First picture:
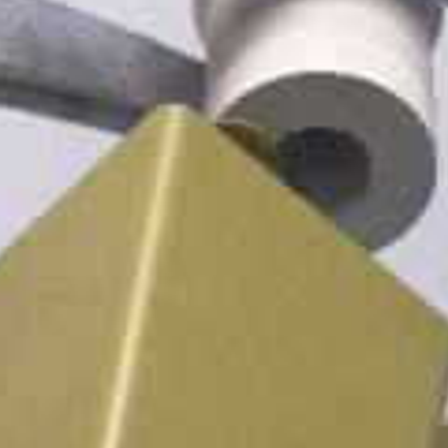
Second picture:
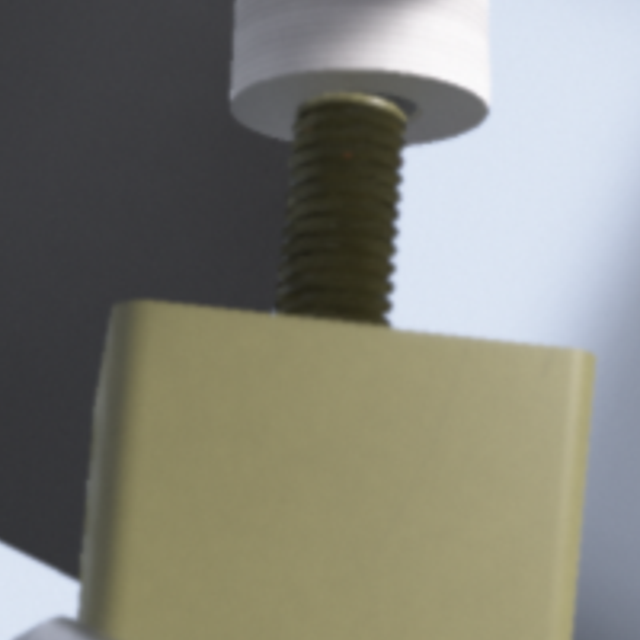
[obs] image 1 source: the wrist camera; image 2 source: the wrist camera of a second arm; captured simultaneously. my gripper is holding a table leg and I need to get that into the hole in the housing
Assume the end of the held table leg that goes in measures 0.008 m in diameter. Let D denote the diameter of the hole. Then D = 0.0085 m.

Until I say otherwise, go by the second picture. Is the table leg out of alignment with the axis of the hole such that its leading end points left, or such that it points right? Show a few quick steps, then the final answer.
Leading end at (350, 115)
30 mm back along its center line: (311, 566)
If it were straight, that would be at (338, 571)
The difference has a component of 27.1 px left
At about 16.3 px/mm, that's 27.1 / 16.3 = 1.7 mm
Its tail end leans asin(1.7 / 30) = 3° that way, so its leading end points right
Answer: Right

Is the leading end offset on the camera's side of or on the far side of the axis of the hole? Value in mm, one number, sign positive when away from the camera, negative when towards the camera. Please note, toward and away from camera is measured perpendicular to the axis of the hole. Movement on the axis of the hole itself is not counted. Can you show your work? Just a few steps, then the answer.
The second picture: leading end at (350, 115), hole at (360, 111)
The first picture: leading end at (235, 159), hole at (319, 172)
Let g be the gap along the axis, d the offset away from the second picture's camera, and s the offset to the right in the second picture
s ≈ -0.7 mm
In the second picture it looks 0.3 mm out along the axis: 0.95 g + 0.31 d = 0.3
In the first picture it looks -6.6 mm across the axis (right is positive): 0.84 d + 0.55 s = -6.6
Solving: g = 2.7 mm, d = -7.4 mm
Answer: -7.4

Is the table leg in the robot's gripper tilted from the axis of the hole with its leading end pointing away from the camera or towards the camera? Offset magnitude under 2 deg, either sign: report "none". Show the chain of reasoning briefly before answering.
If it were straight, the table leg would be seen about 72° from end-on
It's seen about 67° from end-on
Its tail end leans 72 - 67 = 5° towards the camera, so its leading end points away from the camera
Answer: Away

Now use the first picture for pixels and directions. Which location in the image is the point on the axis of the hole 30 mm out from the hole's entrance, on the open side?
(321, 447)

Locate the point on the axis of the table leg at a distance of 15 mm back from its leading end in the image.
(208, 290)

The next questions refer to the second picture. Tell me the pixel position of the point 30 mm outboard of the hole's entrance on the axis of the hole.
(350, 533)

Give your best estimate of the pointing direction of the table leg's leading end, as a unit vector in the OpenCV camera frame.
[0.03, -0.89, 0.45]

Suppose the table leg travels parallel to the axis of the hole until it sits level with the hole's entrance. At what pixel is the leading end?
(351, 78)

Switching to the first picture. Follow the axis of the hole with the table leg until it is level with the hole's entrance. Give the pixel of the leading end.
(235, 136)
